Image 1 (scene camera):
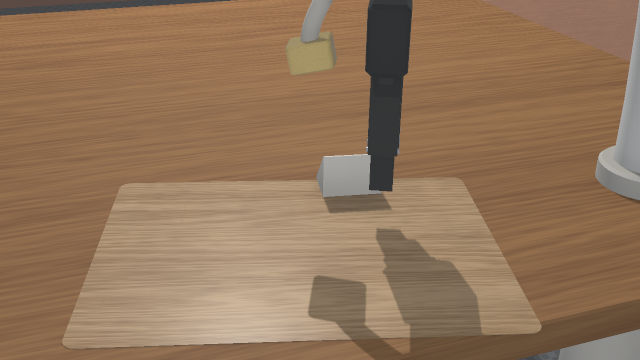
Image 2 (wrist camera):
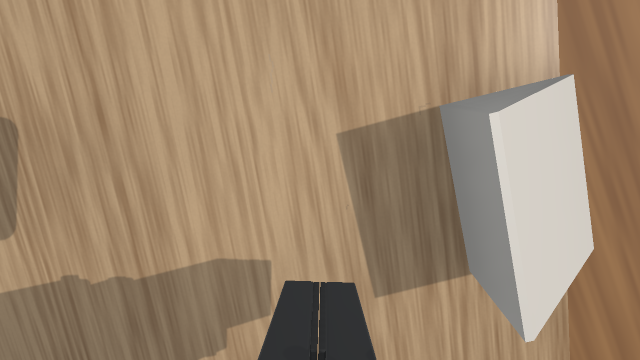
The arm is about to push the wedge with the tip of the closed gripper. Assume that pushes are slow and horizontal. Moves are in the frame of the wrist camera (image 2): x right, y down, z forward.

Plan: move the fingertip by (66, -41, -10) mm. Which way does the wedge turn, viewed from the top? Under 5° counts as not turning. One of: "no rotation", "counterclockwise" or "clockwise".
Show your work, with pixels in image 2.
The push goes from (318, 317) to (603, 153).
In image 2, it goes mostly right.
The center of mass is at (518, 192). Projected to the push's height, it's at (551, 210).
The push's line passes above the center of mass.
Pushing right, above the center of mass, turns it clockwise.
Answer: clockwise

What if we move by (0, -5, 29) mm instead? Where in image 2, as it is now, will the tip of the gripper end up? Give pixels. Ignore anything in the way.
(319, 271)

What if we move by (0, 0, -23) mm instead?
(318, 353)

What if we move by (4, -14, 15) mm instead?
(332, 252)

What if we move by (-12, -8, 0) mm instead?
(270, 287)
